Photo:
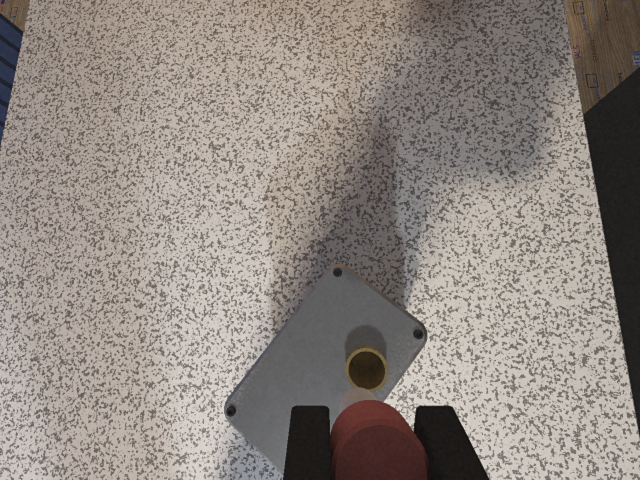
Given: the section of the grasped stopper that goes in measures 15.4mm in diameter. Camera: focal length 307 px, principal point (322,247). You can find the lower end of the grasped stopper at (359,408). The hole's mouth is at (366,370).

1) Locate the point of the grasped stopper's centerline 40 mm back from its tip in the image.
(381,474)

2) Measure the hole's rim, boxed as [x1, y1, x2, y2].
[348, 351, 385, 389]

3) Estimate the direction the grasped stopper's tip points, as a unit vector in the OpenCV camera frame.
[0.00, 0.16, 0.99]

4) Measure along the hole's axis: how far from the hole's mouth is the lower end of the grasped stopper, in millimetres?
Hard to tell from nearly end-on: roughly 15 to 31 mm. A side view would settle it.

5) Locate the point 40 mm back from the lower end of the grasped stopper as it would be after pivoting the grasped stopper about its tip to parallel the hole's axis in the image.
(358,469)

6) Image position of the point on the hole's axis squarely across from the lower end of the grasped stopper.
(368,387)

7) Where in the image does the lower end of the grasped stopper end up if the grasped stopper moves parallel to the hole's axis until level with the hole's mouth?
(359,386)

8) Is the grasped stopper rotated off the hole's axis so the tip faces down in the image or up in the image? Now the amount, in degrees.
up, 1°

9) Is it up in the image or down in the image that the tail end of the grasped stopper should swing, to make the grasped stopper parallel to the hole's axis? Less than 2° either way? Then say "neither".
neither

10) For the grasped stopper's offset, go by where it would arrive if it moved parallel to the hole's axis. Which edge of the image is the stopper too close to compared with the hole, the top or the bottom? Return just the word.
bottom

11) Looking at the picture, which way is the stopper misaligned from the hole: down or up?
Down

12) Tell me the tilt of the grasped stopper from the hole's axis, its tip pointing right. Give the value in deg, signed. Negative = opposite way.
-7

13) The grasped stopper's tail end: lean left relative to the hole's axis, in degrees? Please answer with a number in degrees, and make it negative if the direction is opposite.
-7

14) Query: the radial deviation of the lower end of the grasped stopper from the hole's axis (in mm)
7.5 mm
